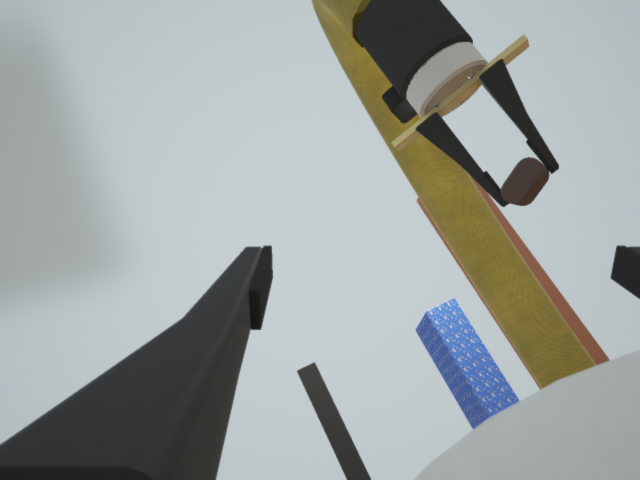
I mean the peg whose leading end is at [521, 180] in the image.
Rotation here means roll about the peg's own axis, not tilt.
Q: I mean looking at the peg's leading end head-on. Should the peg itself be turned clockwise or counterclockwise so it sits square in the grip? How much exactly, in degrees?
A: 20° clockwise

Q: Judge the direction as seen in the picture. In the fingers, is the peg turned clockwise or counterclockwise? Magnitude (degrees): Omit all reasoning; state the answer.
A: 20° counterclockwise

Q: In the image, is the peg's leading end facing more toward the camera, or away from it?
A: toward
